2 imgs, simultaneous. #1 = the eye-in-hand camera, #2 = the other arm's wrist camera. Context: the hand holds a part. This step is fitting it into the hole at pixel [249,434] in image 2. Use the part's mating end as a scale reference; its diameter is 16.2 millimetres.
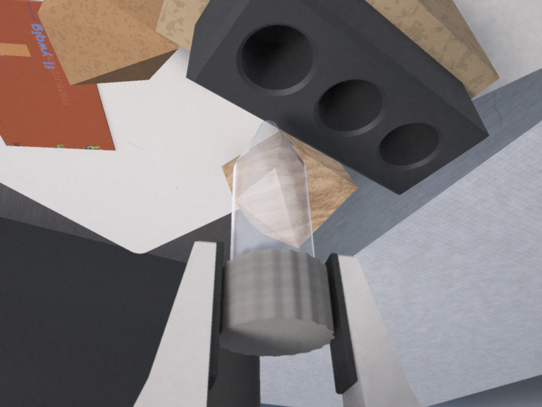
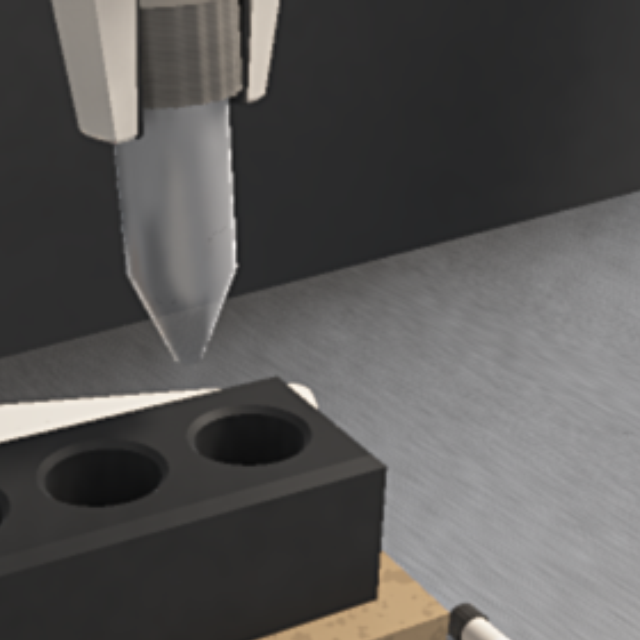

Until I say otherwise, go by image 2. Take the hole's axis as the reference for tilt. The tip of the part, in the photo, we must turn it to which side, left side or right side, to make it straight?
left

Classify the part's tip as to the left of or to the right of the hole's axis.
left

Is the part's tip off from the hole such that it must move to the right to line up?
yes

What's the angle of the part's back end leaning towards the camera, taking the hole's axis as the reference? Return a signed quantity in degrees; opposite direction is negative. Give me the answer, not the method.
-0.9

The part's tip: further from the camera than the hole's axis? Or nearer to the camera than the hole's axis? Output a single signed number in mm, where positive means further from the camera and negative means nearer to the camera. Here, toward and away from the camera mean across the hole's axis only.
+7.6

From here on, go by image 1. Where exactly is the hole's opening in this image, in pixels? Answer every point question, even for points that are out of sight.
(277, 62)

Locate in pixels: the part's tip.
(268, 126)

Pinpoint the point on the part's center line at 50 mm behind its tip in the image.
(274, 329)

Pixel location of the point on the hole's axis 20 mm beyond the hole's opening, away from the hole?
(280, 118)

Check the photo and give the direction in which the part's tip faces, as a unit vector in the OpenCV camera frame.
[-0.03, -0.81, 0.59]

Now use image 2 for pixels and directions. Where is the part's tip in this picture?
(188, 358)

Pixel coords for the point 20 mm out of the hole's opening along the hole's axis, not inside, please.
(248, 312)

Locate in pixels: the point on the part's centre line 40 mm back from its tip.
(167, 88)

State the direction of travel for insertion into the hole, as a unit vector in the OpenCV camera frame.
[0.00, 0.82, 0.57]

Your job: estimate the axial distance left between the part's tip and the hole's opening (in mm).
9.3 mm

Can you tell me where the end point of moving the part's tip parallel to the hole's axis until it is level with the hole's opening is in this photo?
(190, 412)

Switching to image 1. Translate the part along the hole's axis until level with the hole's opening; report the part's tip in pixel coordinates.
(267, 102)

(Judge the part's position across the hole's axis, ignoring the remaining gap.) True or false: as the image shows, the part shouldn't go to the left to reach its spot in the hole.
True

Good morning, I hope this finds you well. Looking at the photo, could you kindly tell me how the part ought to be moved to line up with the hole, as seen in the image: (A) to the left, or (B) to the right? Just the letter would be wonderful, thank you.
B
